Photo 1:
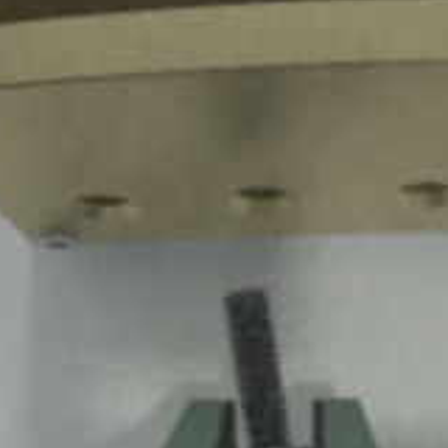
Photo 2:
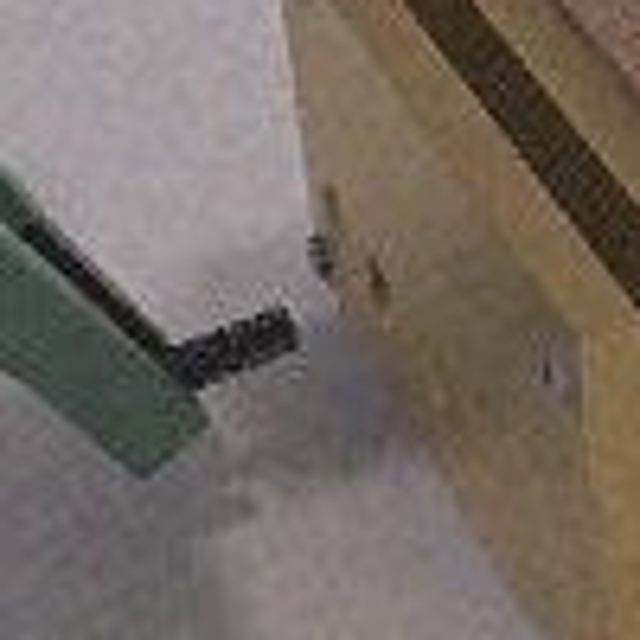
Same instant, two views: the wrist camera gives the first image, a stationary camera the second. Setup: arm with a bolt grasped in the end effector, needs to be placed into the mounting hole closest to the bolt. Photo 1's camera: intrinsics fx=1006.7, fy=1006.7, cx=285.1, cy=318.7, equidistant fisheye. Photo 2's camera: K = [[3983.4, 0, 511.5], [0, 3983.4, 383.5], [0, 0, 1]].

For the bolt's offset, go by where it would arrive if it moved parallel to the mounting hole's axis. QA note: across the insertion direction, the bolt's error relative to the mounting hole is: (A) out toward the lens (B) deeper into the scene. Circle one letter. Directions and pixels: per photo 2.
B
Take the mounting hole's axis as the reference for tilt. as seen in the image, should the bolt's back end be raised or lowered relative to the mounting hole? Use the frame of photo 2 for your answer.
it should be raised.
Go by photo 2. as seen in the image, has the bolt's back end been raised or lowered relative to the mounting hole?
it's been lowered.
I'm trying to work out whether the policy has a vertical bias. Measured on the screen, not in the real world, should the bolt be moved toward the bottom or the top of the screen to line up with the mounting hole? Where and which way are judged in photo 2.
Top
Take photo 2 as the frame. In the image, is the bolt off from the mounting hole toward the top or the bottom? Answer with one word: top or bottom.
bottom
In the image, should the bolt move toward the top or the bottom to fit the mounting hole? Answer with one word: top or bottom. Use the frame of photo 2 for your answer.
top
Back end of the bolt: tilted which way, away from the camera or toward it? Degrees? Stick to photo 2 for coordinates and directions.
Toward the camera, 6°
